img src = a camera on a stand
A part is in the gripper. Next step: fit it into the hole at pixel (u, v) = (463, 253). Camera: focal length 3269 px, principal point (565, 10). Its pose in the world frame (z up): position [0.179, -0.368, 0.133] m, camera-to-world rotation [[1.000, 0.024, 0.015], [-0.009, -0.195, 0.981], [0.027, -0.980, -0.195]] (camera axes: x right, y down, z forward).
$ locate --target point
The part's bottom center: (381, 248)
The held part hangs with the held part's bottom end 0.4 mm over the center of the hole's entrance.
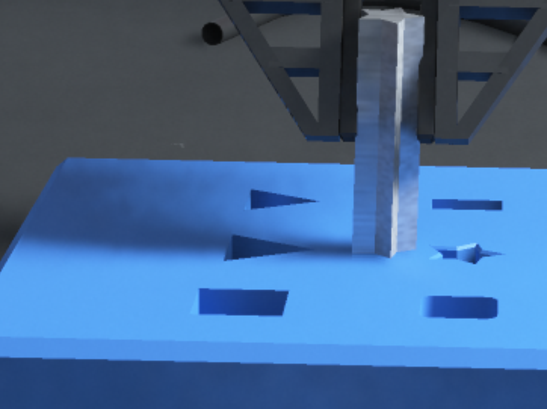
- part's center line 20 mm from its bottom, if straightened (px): (383, 92)
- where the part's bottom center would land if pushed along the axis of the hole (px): (381, 250)
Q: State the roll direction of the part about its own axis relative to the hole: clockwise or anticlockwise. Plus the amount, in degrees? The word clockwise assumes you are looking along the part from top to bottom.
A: 0°
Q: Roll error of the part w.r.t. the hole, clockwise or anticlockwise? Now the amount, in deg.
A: 0°
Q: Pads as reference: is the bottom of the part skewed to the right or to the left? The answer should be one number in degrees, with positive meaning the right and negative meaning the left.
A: -1
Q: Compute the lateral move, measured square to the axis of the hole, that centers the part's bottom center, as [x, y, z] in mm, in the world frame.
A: [10.3, -0.2, 0.0]
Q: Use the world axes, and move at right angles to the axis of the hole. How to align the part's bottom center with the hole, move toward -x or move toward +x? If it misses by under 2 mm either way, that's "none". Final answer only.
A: +x
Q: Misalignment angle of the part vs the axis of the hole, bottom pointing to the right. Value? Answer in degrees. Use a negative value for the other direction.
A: -1
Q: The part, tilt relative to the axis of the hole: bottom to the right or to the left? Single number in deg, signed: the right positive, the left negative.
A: -1
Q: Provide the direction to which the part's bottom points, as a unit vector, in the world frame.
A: [-0.02, 0.04, -1.00]
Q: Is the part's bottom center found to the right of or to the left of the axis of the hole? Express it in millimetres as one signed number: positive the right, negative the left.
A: -10.3
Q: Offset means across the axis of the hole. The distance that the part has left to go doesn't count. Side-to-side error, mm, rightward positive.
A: -10.3 mm
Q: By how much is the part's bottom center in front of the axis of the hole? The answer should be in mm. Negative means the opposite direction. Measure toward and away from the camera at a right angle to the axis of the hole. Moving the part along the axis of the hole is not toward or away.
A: -0.5
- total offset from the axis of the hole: 10.3 mm
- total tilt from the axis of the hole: 3°
